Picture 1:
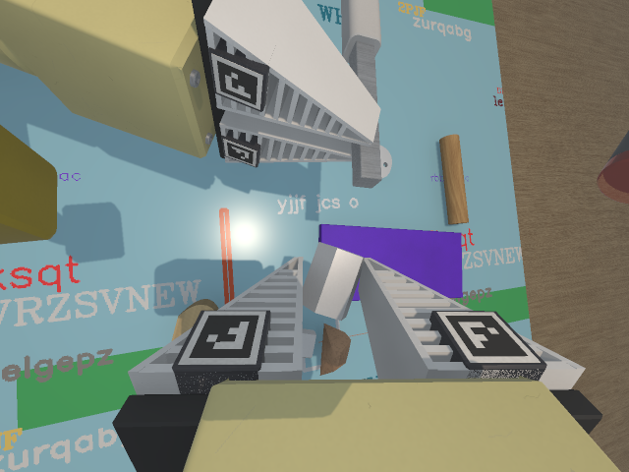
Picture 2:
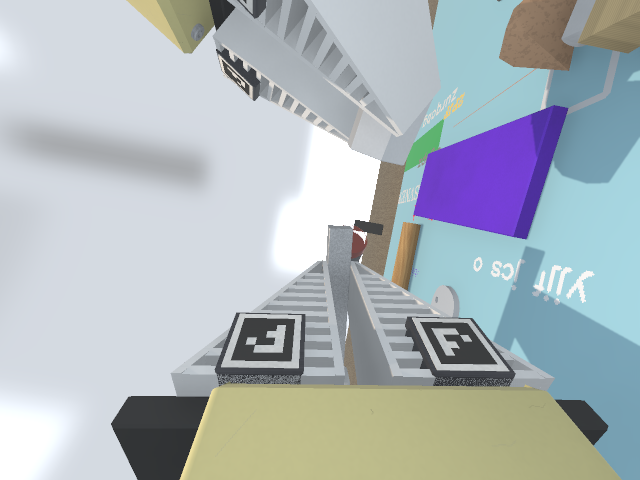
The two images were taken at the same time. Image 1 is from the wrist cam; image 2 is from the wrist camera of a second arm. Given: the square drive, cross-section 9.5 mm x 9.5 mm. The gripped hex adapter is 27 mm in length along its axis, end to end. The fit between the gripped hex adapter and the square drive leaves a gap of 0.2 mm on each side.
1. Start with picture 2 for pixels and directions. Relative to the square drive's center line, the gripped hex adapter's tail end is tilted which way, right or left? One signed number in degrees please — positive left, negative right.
-16
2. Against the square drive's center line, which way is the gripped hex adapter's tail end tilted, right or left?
right
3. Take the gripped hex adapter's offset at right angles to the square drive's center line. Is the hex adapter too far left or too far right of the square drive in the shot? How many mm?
Right, 11 mm
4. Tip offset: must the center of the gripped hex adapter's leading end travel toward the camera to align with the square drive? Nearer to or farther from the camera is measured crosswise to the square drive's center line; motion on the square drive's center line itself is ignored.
no
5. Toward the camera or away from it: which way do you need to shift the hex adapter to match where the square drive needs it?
Away
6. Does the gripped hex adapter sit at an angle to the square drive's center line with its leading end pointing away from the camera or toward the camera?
away
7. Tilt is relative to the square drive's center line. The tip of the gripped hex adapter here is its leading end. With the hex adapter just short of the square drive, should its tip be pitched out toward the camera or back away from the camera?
Out toward the camera
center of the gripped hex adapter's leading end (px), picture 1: [343, 250]
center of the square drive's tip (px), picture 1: [366, 183]
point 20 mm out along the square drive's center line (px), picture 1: [368, 228]
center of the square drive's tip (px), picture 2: [340, 227]
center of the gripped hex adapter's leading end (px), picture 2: [374, 154]
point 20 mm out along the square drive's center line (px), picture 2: [343, 176]
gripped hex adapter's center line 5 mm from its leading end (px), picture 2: [379, 140]
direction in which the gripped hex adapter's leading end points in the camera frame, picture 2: [-0.28, 0.85, 0.44]
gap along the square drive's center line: 28 mm
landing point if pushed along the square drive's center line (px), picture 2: [368, 230]
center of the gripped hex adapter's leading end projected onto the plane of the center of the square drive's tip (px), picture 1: [341, 189]
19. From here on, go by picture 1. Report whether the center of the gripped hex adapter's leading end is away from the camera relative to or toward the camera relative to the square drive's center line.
away
